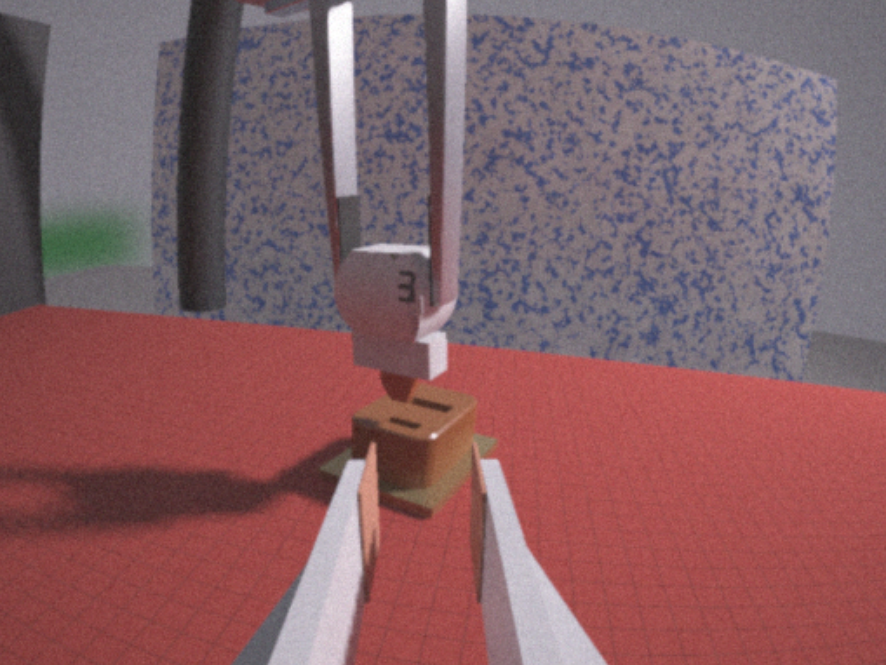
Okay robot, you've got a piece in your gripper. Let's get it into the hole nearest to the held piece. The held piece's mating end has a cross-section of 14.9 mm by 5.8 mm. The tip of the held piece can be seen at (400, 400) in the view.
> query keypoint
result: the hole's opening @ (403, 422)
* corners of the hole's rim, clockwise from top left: (383, 420), (391, 416), (422, 424), (415, 429)
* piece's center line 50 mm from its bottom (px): (395, 282)
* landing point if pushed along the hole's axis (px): (399, 419)
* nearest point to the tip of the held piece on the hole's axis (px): (404, 403)
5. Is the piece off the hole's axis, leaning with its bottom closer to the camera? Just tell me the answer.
no
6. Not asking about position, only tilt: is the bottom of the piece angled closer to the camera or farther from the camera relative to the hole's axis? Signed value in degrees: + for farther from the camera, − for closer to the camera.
2.8
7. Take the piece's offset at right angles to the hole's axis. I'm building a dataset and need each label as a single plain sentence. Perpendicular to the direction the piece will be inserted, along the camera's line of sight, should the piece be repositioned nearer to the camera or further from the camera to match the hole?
It should be repositioned nearer to the camera.
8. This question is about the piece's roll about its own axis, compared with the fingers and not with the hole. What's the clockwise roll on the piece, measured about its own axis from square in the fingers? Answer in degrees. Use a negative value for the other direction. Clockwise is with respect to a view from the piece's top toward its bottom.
0.0
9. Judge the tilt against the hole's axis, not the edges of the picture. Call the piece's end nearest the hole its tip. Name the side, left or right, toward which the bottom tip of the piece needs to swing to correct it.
left
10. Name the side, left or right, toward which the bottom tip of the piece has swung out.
right
